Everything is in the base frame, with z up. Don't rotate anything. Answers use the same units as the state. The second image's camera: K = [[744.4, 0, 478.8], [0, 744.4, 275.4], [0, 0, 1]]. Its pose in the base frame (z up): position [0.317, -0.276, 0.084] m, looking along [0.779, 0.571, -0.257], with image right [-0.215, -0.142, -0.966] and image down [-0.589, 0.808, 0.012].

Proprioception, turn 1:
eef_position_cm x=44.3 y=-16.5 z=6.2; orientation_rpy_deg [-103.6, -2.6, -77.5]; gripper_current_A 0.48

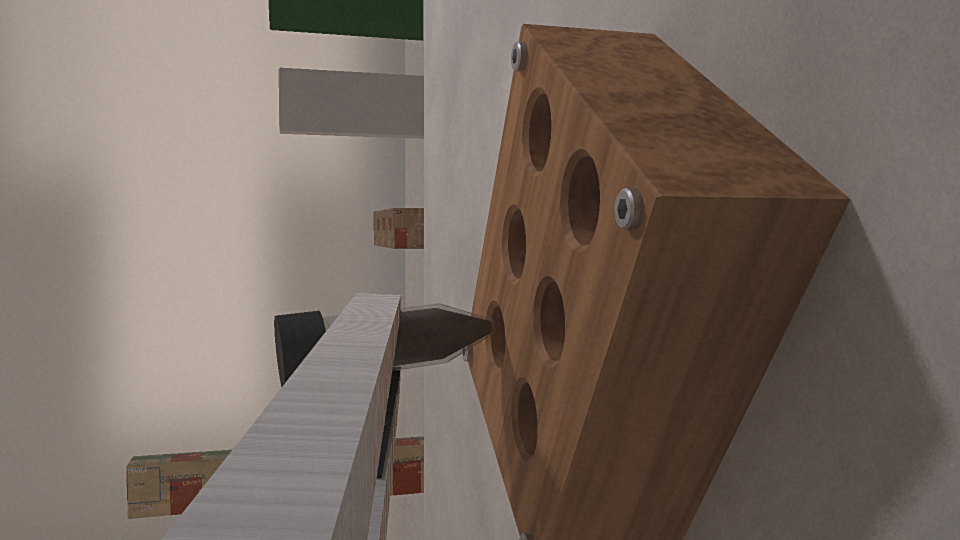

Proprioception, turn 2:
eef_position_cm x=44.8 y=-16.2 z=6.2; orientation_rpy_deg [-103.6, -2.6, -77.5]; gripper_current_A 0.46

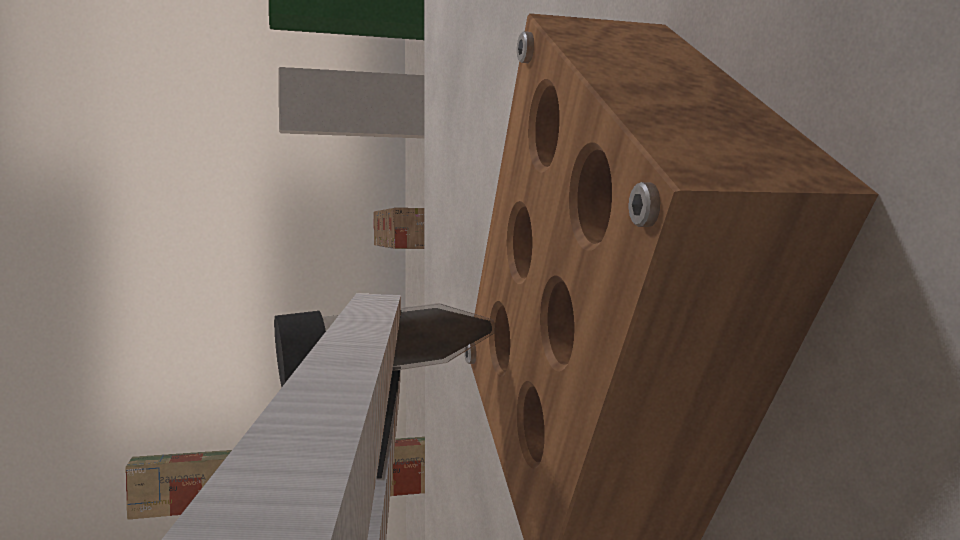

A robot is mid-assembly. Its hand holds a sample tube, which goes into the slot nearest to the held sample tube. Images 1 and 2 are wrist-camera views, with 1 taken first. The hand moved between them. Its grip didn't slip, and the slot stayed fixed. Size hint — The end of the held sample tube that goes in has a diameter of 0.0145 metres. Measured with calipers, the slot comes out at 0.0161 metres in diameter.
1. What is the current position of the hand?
x=44.8 y=-16.2 z=6.2

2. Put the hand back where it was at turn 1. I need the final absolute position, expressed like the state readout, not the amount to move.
x=44.3 y=-16.5 z=6.2

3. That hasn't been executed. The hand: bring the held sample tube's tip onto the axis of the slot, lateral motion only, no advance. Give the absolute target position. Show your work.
Now at x=44.8 y=-16.2 z=6.2
Move by x=-0.2 y=0.2 z=0.0
x: 44.8 - 0.2 = 44.6
y: -16.2 + 0.2 = -16.0
z: 6.2 + 0.0 = 6.2
Answer: x=44.6 y=-16.0 z=6.2
